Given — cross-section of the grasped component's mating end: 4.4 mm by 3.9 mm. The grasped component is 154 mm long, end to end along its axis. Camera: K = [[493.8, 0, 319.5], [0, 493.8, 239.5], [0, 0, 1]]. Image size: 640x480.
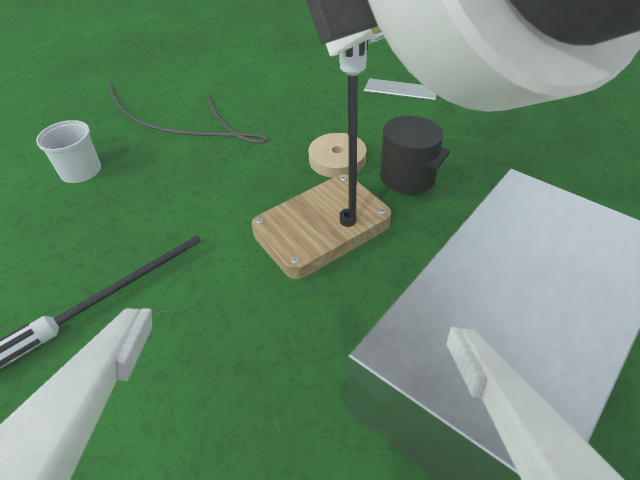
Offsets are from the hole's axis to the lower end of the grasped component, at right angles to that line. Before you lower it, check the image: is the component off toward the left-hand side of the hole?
No
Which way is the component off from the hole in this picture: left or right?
right
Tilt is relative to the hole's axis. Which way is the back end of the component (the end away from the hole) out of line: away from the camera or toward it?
Away from the camera
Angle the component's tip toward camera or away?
away
